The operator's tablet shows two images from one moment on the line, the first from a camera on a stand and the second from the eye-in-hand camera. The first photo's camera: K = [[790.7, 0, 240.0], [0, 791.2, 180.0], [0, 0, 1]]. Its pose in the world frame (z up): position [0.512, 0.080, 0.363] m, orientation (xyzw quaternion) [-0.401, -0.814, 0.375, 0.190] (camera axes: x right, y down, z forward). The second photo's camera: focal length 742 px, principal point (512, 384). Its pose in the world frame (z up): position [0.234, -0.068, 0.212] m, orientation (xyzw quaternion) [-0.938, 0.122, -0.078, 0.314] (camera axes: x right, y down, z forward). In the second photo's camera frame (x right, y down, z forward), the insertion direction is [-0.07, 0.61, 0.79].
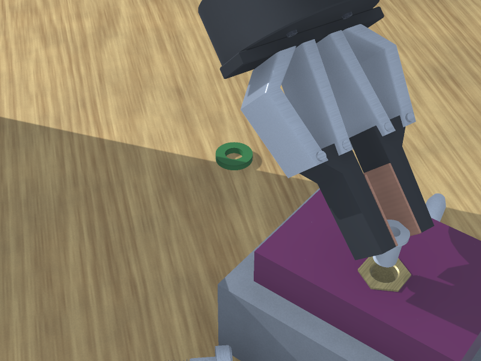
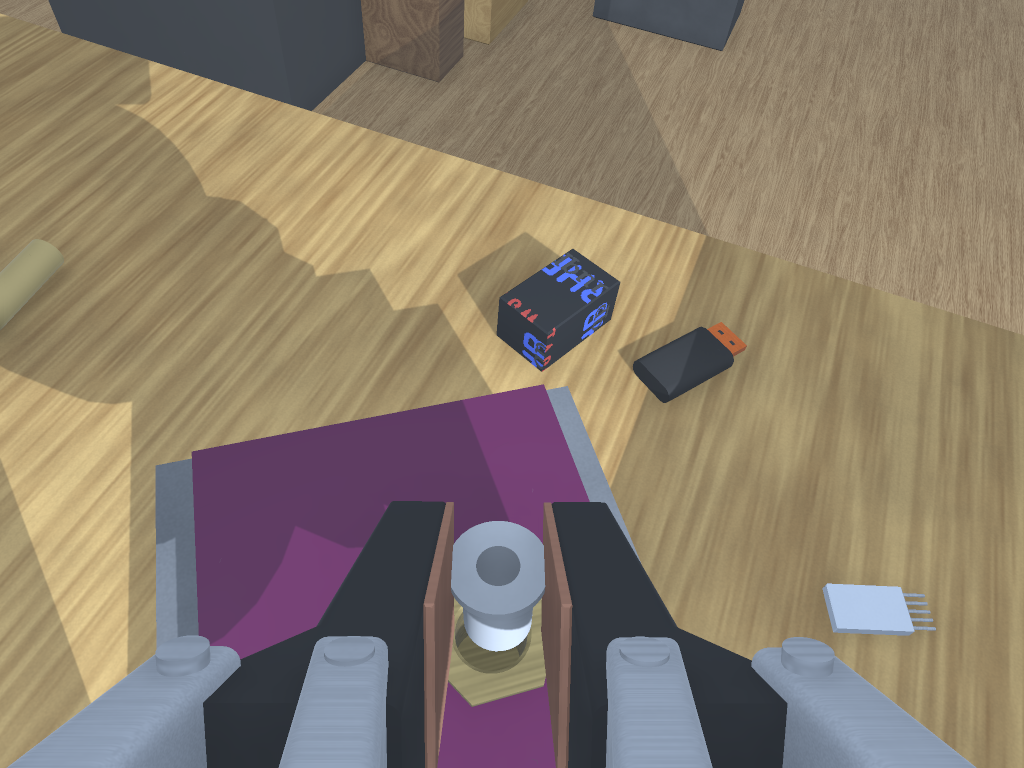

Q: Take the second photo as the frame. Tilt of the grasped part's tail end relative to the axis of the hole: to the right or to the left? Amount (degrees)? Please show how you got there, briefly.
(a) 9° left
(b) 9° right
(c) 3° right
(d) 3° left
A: Lower end at (497, 617)
10 mm back along its center line: (498, 591)
If it were straight, that would be at (501, 595)
The difference has a component of 3.7 px to the left
At about 6.12 px/mm, that's 3.7 / 6.12 = 0.6 mm
Its tail end leans asin(0.6 / 10) = 3° that way, so its lower end points to the right
Answer: d
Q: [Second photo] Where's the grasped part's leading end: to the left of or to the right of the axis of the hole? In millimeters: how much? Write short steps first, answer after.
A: Lower end at (497, 617), hole at (491, 632)
Gap along the axis ≈ 9.4 mm
Pushed straight in, it lands at (495, 636)
Its miss has a component of 4.2 px to the right
Scale that way ≈ 5.43 px/mm
Offset = 4.2 / 5.43 = 0.8 mm
Answer: 0.8 mm right
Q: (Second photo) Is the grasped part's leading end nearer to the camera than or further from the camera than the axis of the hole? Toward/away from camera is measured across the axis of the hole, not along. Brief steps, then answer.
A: The second photo: lower end at (497, 617), hole at (491, 632)
The first photo: lower end at (384, 258), hole at (384, 271)
Let g be the gap along the axis, d the offset away from the second photo's camera, and s the offset to the right in the second photo
s ≈ 0.8 mm
In the second photo it looks 2.5 mm out along the axis: 0.33 g + 0.94 d - 0.01 s = 2.5
In the first photo it looks 6.5 mm out along the axis: 0.7 g - 0.51 d - 0.5 s = 6.5
Solving: g = 9.4 mm, d = -0.6 mm
Answer: Nearer
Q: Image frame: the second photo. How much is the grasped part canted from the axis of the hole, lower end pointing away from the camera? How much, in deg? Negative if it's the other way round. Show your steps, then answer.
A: If it were straight, the grasped part would be seen about 20° from end-on
It's seen about 24° from end-on
Its tail end leans 24 - 20 = 4° further from the camera, so its lower end points nearer to the camera
Answer: -4
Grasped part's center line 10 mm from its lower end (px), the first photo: (389, 244)
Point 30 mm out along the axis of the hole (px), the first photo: (392, 228)
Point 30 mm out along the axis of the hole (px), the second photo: (500, 564)
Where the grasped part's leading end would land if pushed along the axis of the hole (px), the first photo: (382, 271)
